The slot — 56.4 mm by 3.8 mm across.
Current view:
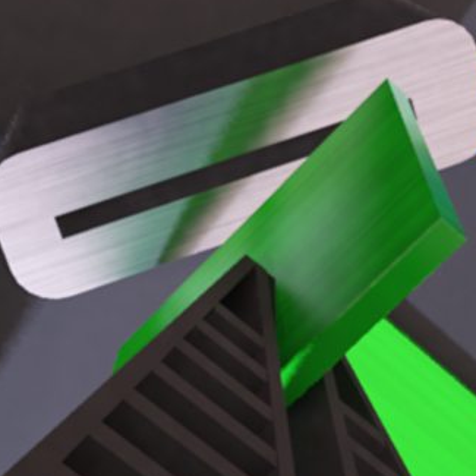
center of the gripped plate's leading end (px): [256, 225]
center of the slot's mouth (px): [239, 167]
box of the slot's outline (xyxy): [53, 97, 417, 239]
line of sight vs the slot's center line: 20°
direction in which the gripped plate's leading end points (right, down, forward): [0.00, -0.26, 0.96]
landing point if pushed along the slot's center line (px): [246, 197]
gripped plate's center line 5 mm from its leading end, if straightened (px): [261, 239]
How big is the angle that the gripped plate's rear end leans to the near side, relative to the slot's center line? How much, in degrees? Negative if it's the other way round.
-1
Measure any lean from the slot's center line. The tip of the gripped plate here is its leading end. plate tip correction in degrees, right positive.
-10
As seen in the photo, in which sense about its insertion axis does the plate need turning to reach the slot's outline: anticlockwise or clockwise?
clockwise
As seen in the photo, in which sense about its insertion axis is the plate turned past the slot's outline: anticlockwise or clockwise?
anticlockwise
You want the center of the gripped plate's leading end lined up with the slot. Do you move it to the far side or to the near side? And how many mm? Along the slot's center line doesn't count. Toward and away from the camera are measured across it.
4.9 mm to the near side
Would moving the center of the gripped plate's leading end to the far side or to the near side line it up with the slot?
near side
